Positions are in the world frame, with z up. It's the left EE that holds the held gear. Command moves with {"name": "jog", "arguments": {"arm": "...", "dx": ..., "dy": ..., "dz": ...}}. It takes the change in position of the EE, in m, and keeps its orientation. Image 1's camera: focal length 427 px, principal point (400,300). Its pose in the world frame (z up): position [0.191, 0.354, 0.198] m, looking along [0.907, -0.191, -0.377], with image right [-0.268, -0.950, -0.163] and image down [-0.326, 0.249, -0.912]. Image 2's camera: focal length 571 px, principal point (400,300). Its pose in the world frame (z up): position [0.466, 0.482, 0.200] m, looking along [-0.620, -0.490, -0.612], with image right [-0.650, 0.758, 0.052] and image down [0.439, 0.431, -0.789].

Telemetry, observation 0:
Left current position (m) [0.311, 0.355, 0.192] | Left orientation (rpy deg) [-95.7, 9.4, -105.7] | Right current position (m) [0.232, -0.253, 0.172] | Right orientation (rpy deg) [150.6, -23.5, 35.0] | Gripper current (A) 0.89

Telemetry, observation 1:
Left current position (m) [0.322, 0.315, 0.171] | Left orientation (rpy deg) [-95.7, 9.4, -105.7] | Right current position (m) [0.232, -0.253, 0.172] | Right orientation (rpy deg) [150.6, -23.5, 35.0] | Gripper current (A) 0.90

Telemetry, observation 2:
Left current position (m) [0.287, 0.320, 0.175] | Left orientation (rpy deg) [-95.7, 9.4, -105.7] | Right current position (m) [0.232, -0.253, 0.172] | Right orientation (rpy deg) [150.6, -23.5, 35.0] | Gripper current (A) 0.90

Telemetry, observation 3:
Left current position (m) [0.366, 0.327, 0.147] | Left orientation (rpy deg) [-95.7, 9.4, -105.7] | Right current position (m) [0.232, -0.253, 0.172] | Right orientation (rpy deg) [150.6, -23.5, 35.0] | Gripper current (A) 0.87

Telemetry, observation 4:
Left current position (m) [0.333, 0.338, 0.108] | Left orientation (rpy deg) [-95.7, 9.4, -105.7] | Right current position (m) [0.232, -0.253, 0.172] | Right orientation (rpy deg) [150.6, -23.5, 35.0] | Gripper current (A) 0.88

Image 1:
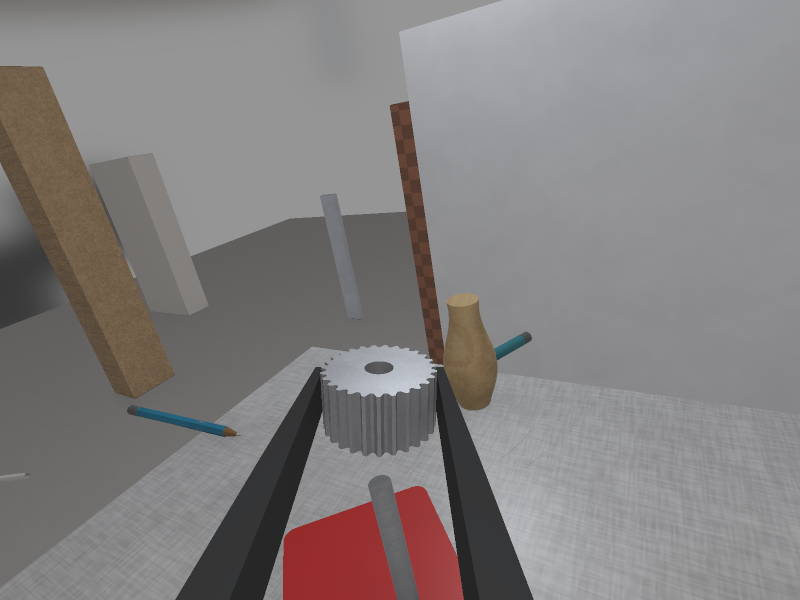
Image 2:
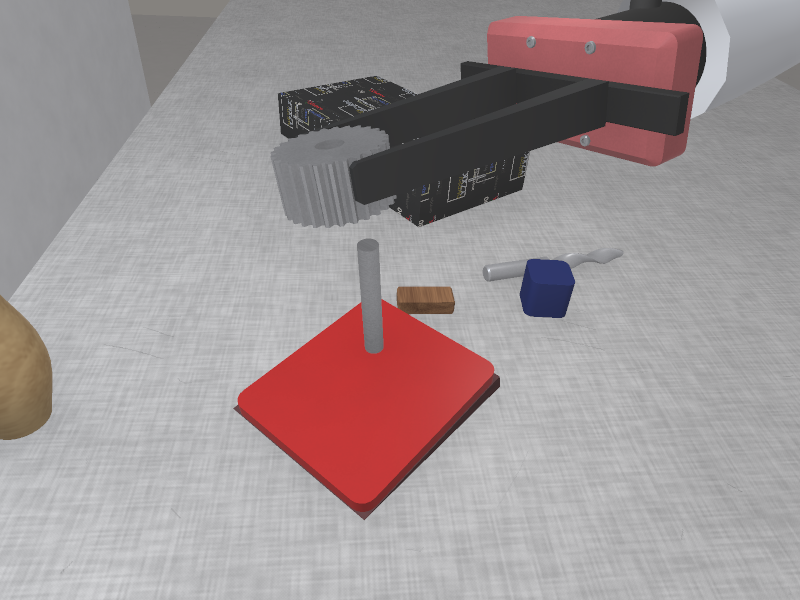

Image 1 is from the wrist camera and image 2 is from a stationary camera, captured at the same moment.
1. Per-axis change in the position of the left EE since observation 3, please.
[-0.033, 0.011, -0.039]

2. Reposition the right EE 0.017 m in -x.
{"name": "jog", "arguments": {"arm": "right", "dx": -0.017, "dy": 0.000, "dz": 0.000}}

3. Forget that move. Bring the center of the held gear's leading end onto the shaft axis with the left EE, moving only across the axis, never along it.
{"name": "jog", "arguments": {"arm": "left", "dx": -0.007, "dy": 0.006, "dz": 0.001}}
